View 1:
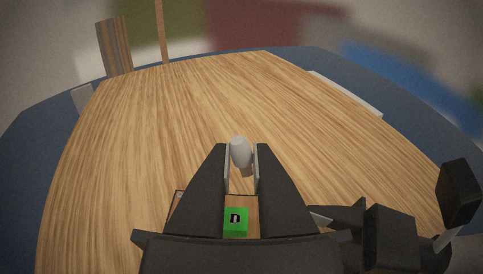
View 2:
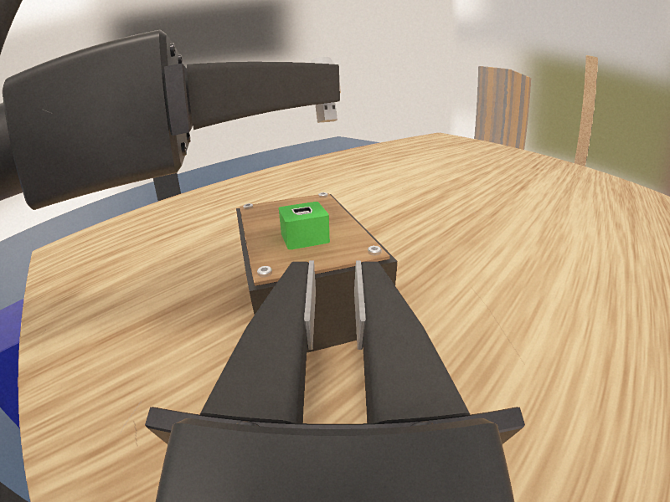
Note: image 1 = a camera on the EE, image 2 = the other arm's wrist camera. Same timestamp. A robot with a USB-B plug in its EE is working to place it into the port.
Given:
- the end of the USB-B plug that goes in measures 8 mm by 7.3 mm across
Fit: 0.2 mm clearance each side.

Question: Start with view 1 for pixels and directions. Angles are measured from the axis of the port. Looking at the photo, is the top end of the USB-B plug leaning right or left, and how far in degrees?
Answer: Left, 13°
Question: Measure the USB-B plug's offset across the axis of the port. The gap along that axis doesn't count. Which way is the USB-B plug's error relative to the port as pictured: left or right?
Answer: Right
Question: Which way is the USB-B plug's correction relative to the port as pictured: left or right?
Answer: Left
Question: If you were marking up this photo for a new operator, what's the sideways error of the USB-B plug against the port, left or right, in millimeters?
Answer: Right, 9.4 mm
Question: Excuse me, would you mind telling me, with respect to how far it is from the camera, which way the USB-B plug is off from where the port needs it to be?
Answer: Too far from the camera
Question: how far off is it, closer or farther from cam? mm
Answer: farther, 11.6 mm
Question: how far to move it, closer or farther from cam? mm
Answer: closer, 11.6 mm
